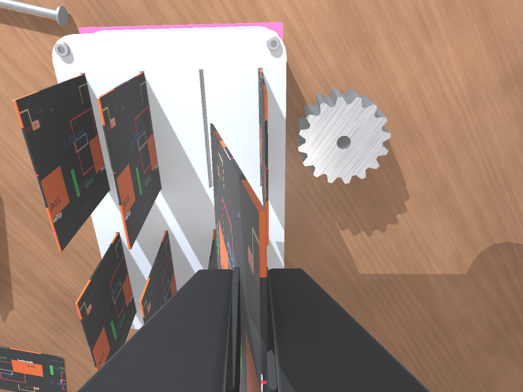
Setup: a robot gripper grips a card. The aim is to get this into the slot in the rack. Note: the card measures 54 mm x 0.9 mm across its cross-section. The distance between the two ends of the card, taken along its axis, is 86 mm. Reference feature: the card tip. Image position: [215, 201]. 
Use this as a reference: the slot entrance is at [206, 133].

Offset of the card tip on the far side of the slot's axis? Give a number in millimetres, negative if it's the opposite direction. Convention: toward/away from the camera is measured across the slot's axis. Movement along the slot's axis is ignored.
8
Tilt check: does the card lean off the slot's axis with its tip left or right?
Left
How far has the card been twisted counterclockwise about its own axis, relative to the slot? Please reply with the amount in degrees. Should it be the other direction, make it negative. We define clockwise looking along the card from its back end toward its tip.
-1
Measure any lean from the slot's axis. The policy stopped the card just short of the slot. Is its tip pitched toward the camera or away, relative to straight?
Its tip is pitched away from the camera.
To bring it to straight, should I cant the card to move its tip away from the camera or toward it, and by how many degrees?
Tip toward the camera, 11°
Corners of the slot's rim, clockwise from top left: [199, 72], [203, 72], [212, 186], [209, 186]
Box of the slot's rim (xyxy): [199, 72, 212, 186]
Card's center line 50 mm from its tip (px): [232, 270]
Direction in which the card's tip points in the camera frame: [-0.18, -0.30, 0.94]
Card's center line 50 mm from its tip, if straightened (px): [198, 299]
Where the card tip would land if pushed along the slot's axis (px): [223, 155]
